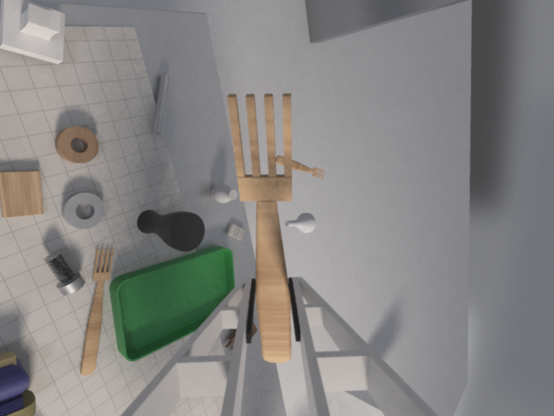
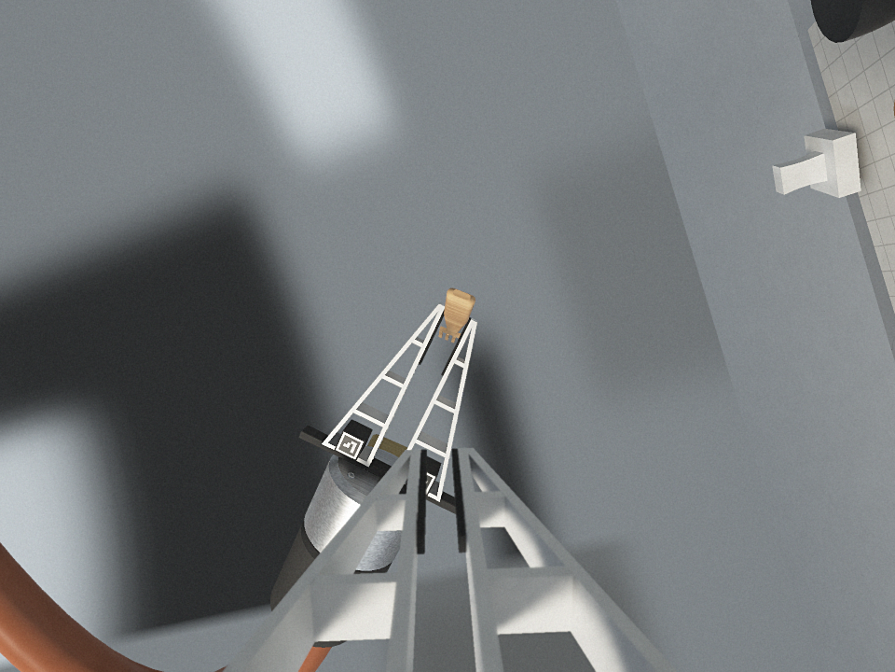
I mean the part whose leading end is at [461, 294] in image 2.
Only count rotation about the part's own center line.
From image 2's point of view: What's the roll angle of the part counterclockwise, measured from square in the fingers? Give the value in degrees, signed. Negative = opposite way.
5

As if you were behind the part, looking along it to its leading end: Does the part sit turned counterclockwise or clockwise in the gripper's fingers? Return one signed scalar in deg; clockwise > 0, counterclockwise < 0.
5

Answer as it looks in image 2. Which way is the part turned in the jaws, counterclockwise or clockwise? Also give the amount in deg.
Counterclockwise, 5°

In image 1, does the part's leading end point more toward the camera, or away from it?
Away
